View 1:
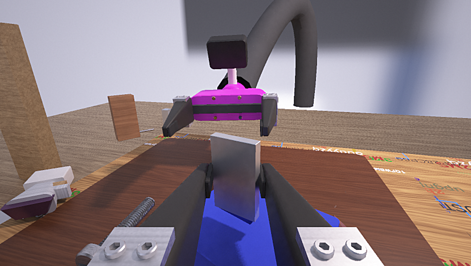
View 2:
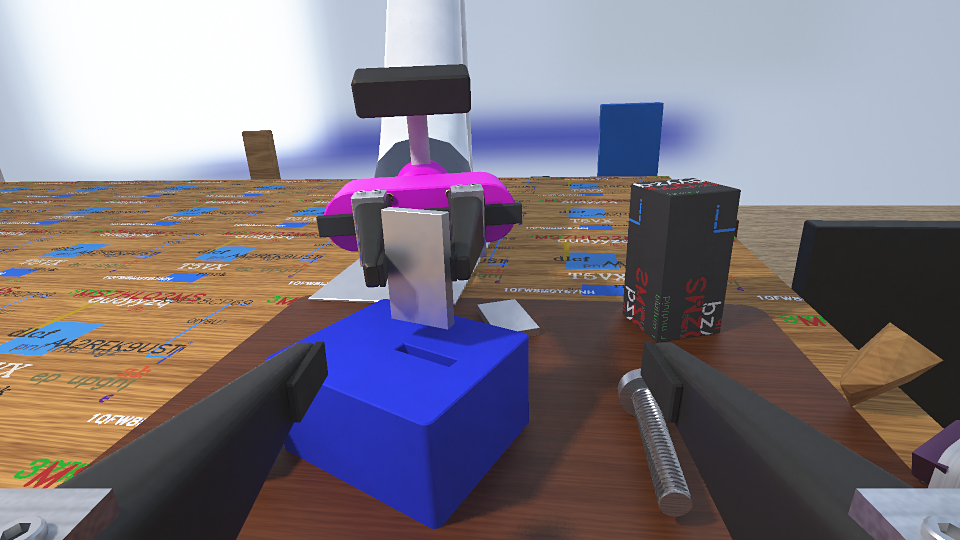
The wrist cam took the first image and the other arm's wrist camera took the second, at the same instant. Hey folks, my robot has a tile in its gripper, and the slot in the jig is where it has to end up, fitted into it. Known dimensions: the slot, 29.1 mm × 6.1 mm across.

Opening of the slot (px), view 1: (235, 212)
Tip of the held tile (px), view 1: (236, 211)
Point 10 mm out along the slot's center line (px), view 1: (235, 200)
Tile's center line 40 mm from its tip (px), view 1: (234, 153)
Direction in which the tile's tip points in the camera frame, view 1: [0.02, 0.94, 0.34]
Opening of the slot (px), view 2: (425, 354)
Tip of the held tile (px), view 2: (422, 321)
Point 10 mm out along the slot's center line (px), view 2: (423, 333)
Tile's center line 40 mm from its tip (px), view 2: (415, 233)
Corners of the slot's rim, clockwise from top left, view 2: (394, 349), (404, 343), (457, 359), (448, 366)
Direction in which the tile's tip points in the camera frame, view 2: [0.03, 0.94, 0.34]
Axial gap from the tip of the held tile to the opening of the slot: 1.0 cm
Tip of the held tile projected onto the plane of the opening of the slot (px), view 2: (424, 341)
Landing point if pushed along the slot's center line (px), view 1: (236, 223)

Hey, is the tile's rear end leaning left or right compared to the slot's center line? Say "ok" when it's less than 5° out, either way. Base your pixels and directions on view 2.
ok

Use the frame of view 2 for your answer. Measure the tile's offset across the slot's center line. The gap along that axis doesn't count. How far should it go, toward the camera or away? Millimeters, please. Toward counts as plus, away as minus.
+11 mm

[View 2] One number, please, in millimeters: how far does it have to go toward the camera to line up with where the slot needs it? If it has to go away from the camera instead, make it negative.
+11 mm

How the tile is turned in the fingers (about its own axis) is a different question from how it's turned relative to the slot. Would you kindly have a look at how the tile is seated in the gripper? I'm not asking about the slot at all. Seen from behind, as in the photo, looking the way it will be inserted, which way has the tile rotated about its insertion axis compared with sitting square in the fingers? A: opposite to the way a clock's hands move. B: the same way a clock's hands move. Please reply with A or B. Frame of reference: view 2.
B

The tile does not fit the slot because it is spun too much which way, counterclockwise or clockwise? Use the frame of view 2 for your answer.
counterclockwise

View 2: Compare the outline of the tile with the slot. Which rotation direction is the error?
Counterclockwise
